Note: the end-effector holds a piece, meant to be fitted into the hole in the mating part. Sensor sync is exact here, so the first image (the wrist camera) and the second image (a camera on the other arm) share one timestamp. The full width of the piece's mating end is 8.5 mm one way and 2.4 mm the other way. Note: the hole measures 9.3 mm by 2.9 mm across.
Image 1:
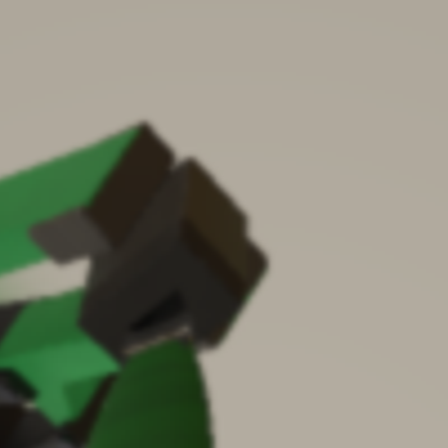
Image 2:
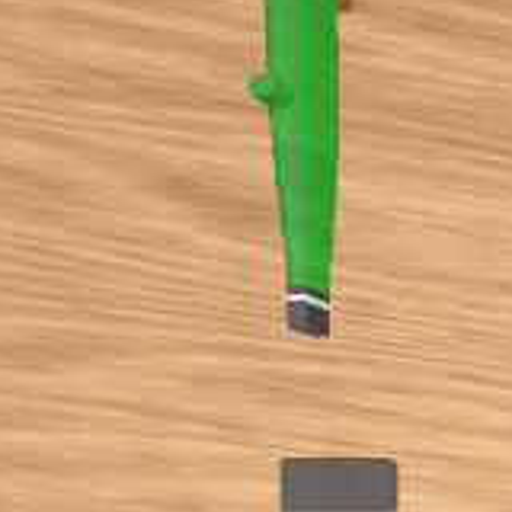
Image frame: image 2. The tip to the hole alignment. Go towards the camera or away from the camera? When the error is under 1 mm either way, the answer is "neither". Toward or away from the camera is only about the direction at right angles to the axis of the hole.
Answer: Towards

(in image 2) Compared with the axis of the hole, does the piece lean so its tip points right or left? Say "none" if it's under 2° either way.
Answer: none

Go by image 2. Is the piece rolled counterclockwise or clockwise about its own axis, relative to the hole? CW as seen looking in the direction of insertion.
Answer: Clockwise
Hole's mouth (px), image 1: (159, 316)
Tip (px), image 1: (161, 332)
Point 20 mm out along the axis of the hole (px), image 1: (147, 403)
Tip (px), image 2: (310, 334)
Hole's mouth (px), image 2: (342, 459)
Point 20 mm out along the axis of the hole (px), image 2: (339, 291)
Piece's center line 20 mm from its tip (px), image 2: (306, 167)
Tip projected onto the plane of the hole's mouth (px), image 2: (313, 460)
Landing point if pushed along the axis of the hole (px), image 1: (170, 266)
